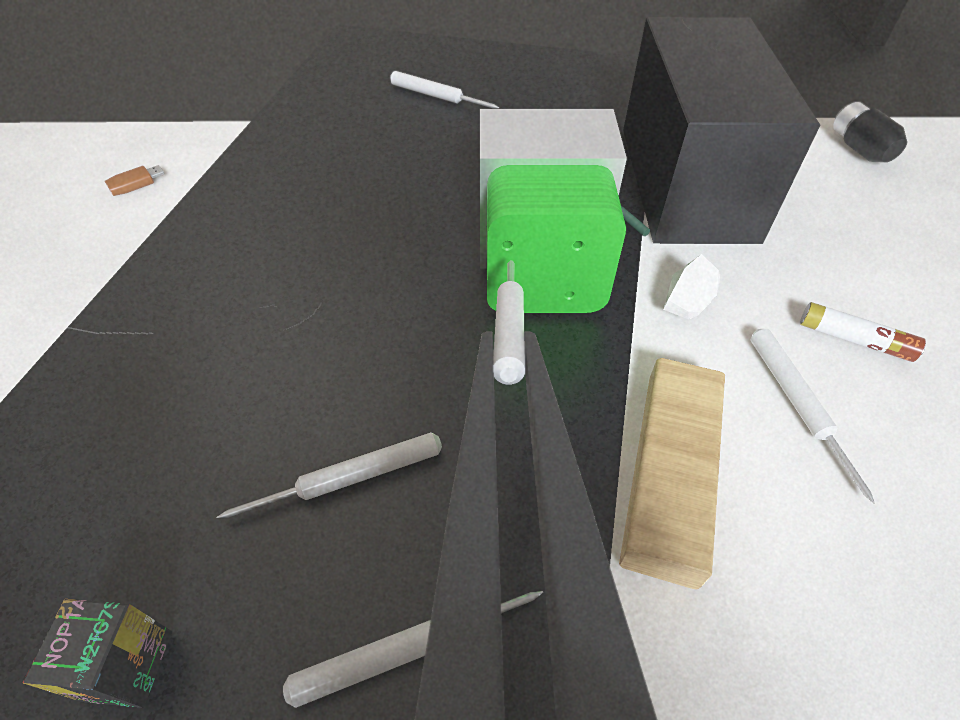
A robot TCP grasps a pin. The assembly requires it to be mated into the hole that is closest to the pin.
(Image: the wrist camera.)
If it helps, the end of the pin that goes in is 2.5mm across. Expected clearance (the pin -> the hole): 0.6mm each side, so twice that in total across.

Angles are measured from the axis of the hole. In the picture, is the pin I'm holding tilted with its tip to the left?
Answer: No

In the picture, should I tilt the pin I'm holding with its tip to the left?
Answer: Yes
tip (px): x=511, y=260

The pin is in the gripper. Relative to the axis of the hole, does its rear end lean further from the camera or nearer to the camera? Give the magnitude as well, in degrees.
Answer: 21° nearer

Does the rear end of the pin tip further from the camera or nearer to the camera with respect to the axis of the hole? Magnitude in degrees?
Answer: 21° nearer
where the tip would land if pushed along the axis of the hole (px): x=510, y=241
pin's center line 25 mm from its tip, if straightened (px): x=513, y=310

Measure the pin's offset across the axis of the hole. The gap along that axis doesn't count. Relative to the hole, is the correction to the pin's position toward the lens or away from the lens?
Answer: Away from the lens
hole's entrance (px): x=507, y=245
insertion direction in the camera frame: [0.00, -0.78, 0.62]
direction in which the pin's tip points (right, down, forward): [0.05, -0.52, 0.85]
